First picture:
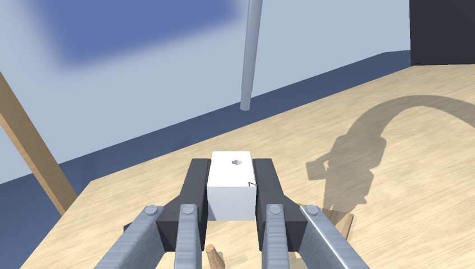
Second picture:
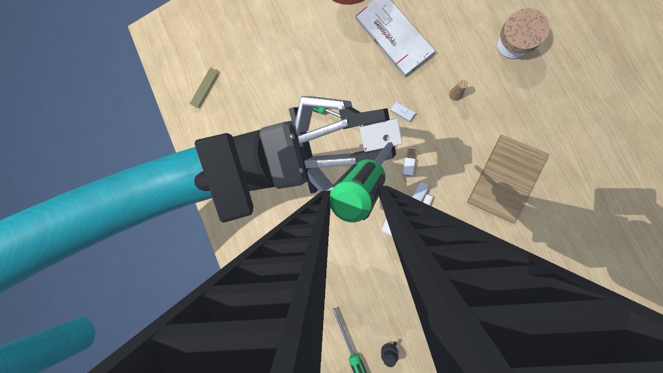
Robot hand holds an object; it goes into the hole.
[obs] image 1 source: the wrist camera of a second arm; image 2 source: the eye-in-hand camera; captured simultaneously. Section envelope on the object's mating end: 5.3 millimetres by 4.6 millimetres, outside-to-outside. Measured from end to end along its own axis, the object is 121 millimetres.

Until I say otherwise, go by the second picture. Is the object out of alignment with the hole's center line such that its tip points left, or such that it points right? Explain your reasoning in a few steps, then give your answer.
Tip at x=390, y=145
50 mm back along its center line: x=378, y=161
If it were straight, that would be at x=392, y=154
The difference has a component of 13.2 px left
At about 1.65 px/mm, that's 13.2 / 1.65 = 8.0 mm
Its tail end leans asin(8.0 / 50) = 9° that way, so its tip points right
=> right
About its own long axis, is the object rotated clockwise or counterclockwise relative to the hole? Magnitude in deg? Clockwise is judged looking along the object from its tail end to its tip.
Unclear from this view: somewhere between 16° clockwise and 22° counterclockwise. I'd look again from closer, or from another side.
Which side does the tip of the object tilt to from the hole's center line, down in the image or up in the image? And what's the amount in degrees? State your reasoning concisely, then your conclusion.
Tip at x=390, y=145
50 mm back along its center line: x=378, y=161
If it were straight, that would be at x=392, y=154
The difference has a component of 7.8 px down in the image
At about 1.61 px/mm, that's 7.8 / 1.61 = 4.8 mm
Its tail end leans asin(4.8 / 50) = 6° that way, so its tip points up in the image
=> up, 6°
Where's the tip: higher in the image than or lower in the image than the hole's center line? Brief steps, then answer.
Tip at x=390, y=145, hole at x=386, y=138
Gap along the axis ≈ 28.8 mm
Pushed straight in, it lands at x=389, y=141
Its miss has a component of 3.4 px down in the image
Scale that way ≈ 1.16 px/mm
Offset = 3.4 / 1.16 = 2.9 mm
=> lower
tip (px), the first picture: x=244, y=108
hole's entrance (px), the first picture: x=237, y=161
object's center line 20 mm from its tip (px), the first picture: x=248, y=68
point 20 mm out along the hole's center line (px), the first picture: x=237, y=126
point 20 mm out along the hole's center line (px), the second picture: x=386, y=140
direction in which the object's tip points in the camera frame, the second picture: [0.32, -0.33, 0.89]
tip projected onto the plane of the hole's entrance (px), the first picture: x=243, y=159
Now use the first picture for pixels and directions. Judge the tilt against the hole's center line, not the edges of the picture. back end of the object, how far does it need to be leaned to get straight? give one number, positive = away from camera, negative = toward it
+10°
